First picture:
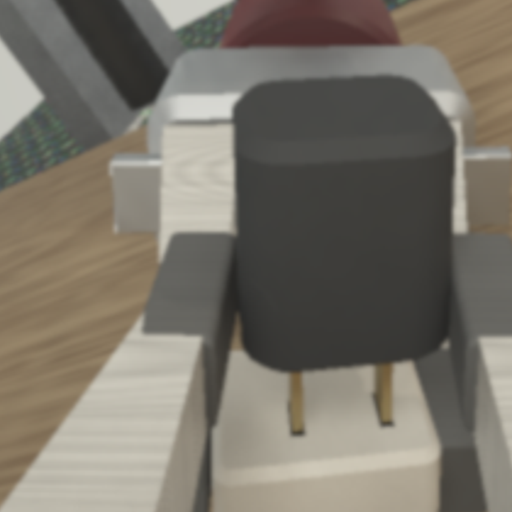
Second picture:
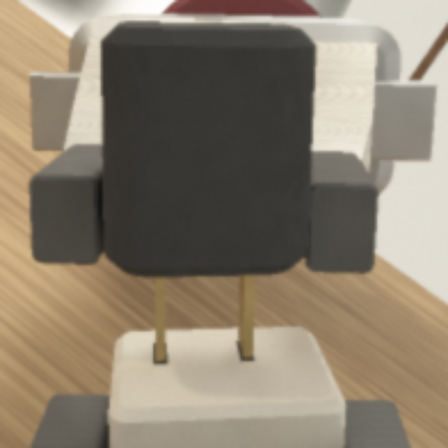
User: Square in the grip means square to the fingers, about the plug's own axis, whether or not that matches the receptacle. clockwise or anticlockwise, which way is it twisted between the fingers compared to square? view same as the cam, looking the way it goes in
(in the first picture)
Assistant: anticlockwise
